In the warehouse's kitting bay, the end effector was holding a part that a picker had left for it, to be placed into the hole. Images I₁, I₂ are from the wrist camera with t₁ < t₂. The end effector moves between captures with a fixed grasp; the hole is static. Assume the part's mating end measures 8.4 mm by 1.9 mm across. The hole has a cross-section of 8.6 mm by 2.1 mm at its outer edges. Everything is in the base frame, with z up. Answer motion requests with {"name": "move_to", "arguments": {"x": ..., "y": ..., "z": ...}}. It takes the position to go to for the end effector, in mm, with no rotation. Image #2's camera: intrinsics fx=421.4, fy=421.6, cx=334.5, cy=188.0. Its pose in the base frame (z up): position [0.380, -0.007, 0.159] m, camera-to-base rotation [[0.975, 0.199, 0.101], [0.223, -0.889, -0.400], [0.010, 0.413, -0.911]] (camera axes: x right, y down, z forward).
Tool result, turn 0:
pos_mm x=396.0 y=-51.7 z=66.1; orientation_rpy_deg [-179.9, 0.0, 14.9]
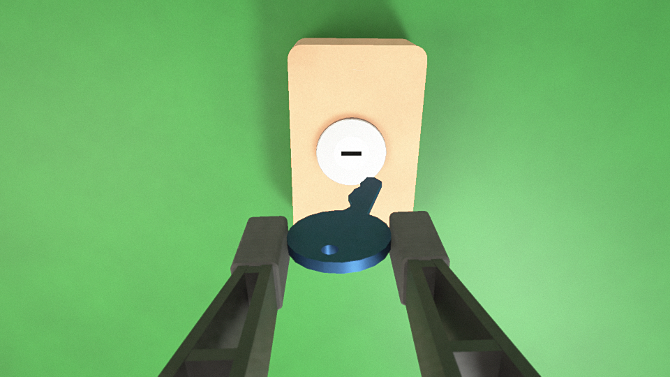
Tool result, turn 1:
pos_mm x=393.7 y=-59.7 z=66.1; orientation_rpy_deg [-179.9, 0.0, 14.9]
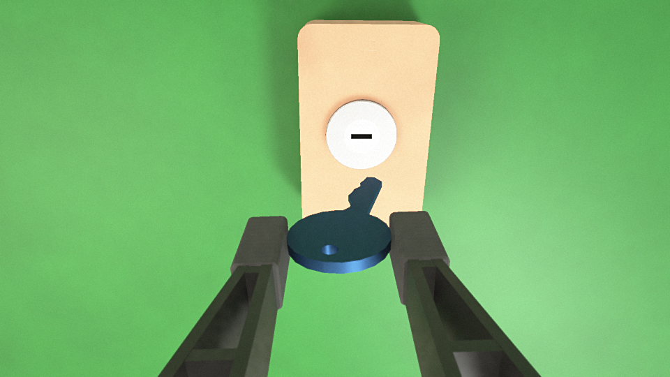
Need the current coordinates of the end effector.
x=393.7 y=-59.7 z=66.1
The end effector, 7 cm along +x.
{"name": "move_to", "arguments": {"x": 463.7, "y": -59.7, "z": 66.1}}
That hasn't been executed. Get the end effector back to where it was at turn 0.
{"name": "move_to", "arguments": {"x": 396.0, "y": -51.7, "z": 66.1}}
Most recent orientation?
[-179.9, 0.0, 14.9]
